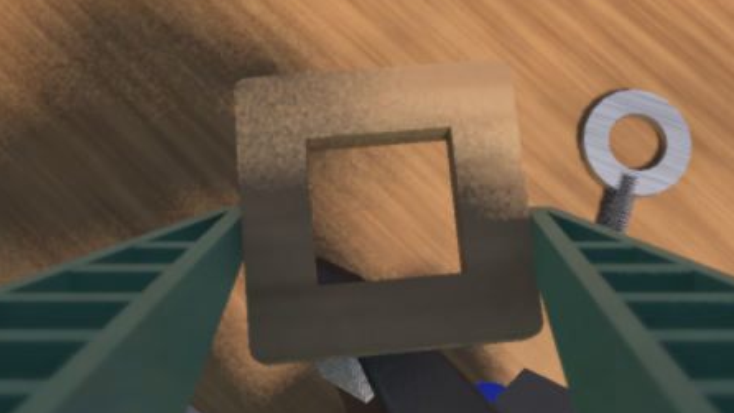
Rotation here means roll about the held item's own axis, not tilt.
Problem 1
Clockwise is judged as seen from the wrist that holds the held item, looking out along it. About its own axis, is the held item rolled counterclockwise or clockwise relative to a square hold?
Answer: Counterclockwise
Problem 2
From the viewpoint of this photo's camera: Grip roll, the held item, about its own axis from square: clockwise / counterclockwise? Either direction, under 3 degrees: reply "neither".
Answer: Counterclockwise
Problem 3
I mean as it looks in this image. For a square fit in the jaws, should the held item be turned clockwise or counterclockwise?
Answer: Clockwise
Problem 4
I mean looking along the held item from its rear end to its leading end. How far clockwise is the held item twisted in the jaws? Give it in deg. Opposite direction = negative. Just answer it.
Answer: -6
